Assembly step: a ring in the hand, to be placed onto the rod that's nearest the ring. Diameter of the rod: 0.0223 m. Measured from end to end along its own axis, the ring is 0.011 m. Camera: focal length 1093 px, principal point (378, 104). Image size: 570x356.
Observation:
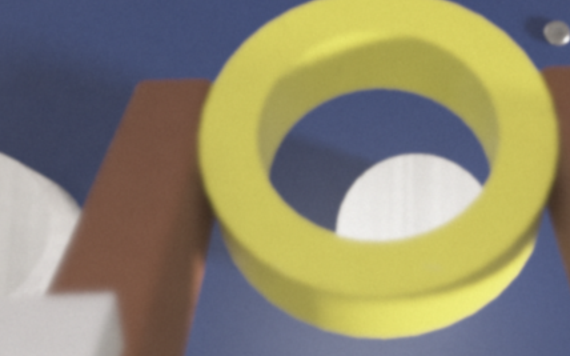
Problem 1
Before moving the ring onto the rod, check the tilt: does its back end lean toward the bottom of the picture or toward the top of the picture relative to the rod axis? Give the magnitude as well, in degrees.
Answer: 20 degrees up
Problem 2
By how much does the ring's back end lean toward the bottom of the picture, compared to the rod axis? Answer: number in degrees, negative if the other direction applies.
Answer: -20
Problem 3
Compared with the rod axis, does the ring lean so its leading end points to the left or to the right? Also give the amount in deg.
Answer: 1 degree right
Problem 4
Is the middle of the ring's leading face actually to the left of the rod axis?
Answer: yes
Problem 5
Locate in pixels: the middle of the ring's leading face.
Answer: (379, 181)
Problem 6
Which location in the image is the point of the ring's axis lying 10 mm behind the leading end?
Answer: (378, 133)
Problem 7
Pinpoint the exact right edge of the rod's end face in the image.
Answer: (497, 233)
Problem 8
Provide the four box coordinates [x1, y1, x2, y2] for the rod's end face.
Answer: [337, 155, 496, 314]
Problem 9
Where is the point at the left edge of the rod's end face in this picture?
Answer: (337, 233)
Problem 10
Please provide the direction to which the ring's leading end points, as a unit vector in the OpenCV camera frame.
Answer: [0.02, 0.54, 0.84]
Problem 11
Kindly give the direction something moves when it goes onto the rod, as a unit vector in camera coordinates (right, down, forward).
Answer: [-0.01, 0.23, 0.97]
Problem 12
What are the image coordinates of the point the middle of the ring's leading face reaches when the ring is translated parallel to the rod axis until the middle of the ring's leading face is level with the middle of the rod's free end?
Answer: (377, 219)
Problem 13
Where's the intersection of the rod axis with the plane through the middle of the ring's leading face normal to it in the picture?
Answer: (429, 198)
